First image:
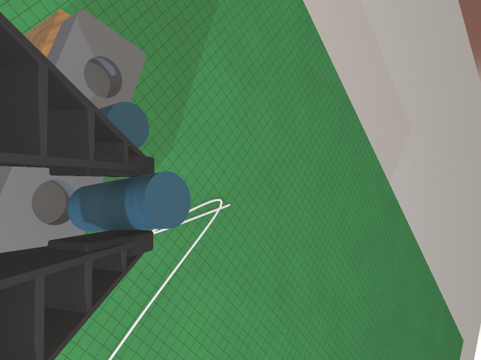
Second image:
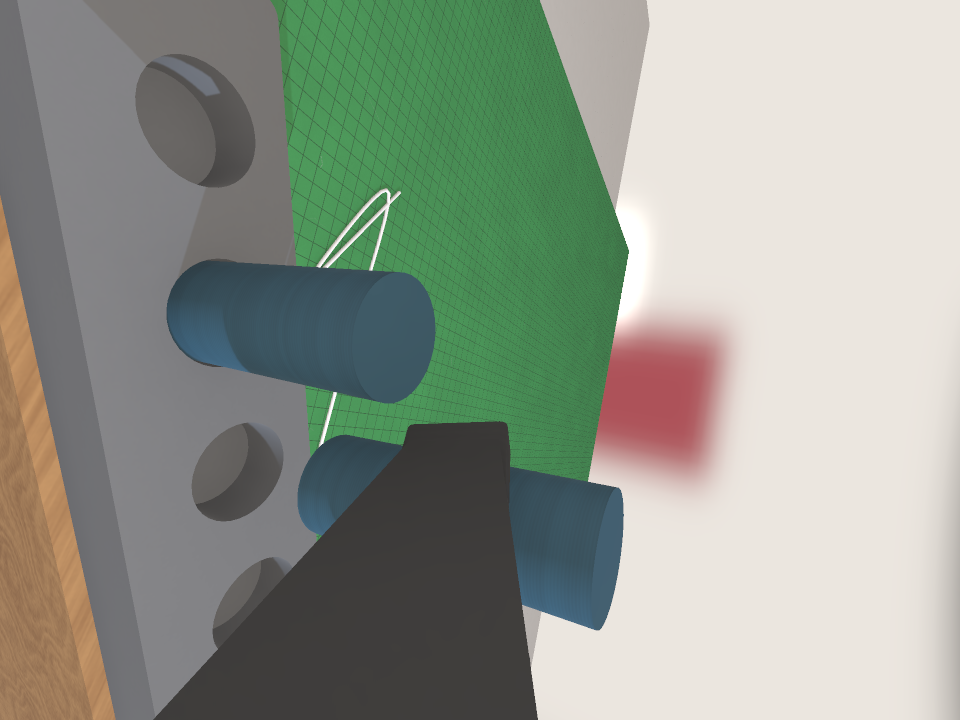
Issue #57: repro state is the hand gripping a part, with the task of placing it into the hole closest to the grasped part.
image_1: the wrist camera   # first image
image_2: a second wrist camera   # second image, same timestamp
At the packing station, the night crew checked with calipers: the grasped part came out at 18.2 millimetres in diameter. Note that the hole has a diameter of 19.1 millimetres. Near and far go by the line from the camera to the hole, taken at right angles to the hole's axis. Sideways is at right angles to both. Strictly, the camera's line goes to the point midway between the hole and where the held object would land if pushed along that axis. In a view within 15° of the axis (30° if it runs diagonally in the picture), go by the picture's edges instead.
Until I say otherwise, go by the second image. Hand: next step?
Tilt the part's back end 3 degrees toward the bottom of the picture and 3 degrees away from the viewer, pivoting on its tip. Shift the part 3.7 mm toward the bottom of the picture and 4.9 mm toward the viewer. Then push it straight in.
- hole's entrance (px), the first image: (55, 202)
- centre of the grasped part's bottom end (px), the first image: (90, 208)
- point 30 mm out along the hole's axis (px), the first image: (89, 202)
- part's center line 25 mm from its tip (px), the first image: (124, 204)
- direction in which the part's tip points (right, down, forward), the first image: [-0.74, 0.10, 0.67]
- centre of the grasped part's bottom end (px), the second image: (337, 483)
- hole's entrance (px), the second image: (241, 471)
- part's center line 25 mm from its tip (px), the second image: (451, 513)
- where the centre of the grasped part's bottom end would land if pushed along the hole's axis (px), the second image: (269, 460)
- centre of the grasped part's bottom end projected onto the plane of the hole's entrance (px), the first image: (69, 207)
